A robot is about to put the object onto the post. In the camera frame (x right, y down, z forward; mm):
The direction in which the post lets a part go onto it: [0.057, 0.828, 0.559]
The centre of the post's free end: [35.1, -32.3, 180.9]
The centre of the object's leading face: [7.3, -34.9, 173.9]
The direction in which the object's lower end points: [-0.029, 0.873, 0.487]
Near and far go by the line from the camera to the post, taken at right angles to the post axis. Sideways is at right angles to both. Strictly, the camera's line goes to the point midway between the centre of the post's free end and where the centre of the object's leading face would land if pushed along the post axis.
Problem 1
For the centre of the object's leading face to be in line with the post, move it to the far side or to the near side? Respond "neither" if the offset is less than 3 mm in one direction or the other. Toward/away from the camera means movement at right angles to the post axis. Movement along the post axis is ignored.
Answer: far side

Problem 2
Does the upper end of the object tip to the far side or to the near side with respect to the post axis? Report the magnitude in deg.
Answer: far side, 5°

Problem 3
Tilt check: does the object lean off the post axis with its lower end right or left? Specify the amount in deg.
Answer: left, 4°

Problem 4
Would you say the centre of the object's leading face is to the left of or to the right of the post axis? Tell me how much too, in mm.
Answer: left, 27 mm
